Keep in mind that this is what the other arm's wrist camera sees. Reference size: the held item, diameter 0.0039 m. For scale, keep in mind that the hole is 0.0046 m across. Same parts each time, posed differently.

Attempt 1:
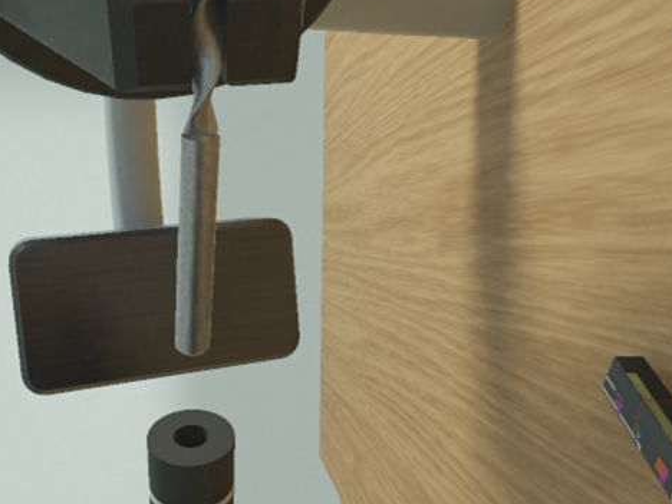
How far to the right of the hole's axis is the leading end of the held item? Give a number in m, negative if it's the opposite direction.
0.000
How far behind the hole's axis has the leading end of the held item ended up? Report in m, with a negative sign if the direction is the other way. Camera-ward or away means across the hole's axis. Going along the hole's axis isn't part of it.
-0.003
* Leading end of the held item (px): (192, 347)
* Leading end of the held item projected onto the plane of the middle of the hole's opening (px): (193, 452)

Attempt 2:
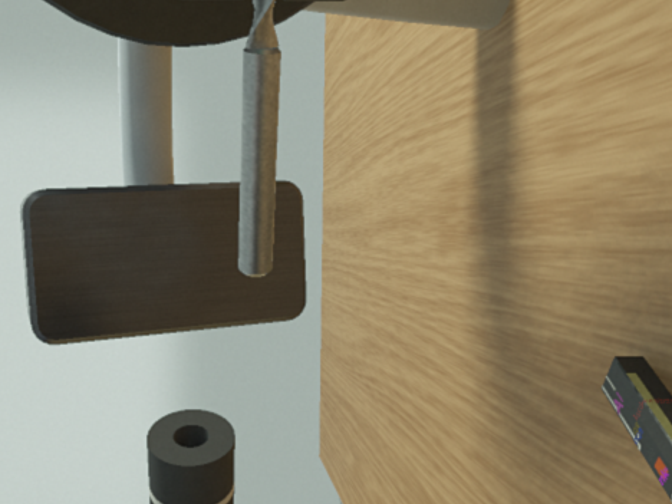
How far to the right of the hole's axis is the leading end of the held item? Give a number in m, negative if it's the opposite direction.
0.008
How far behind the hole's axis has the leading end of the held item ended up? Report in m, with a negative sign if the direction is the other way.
0.002
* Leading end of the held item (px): (255, 270)
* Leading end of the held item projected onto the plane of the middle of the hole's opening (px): (250, 427)

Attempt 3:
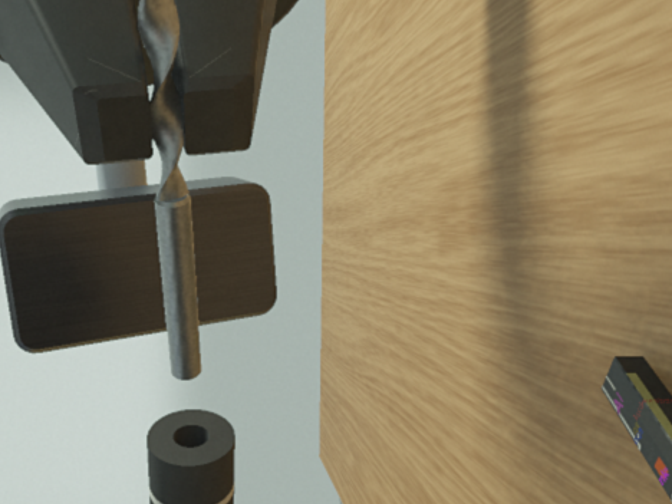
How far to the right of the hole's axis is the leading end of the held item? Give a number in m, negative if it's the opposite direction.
0.000
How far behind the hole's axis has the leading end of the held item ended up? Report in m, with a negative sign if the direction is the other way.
0.004
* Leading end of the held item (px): (186, 372)
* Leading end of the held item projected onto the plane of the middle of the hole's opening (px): (187, 417)

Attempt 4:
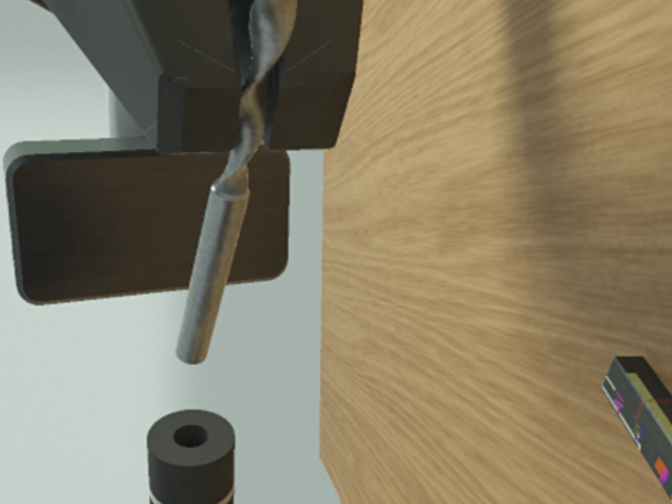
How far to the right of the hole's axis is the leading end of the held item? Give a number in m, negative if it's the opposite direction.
0.000
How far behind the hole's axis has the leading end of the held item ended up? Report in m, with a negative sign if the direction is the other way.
0.001
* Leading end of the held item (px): (190, 354)
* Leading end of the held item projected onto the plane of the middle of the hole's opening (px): (192, 429)

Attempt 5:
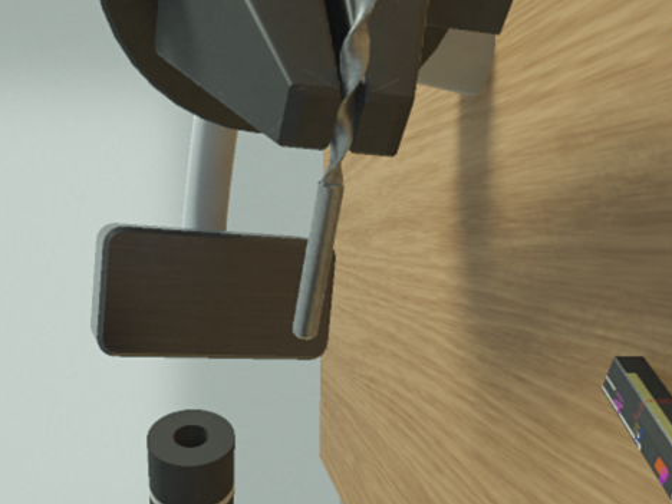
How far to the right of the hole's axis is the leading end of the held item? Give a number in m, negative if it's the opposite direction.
0.016
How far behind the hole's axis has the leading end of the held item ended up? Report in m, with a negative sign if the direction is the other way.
0.025
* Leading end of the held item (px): (304, 334)
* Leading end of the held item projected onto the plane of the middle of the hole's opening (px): (304, 335)

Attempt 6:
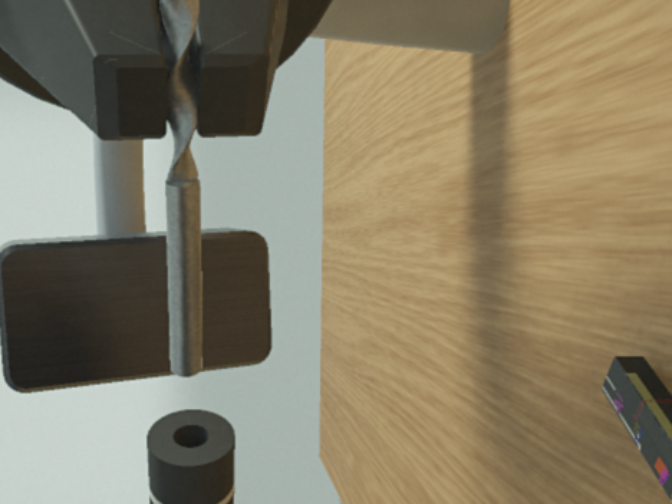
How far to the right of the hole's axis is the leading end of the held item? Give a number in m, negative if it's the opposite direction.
0.000
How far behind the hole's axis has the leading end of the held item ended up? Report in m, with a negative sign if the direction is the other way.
0.002
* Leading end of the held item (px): (186, 370)
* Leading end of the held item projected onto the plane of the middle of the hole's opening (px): (187, 423)

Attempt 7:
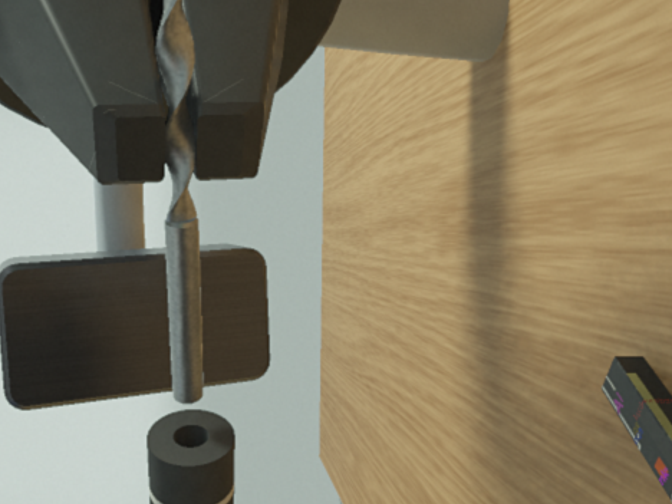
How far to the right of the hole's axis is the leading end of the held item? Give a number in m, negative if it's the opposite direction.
0.000
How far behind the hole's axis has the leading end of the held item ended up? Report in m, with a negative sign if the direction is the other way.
0.003
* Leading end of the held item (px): (188, 396)
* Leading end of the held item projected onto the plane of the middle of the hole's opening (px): (188, 419)
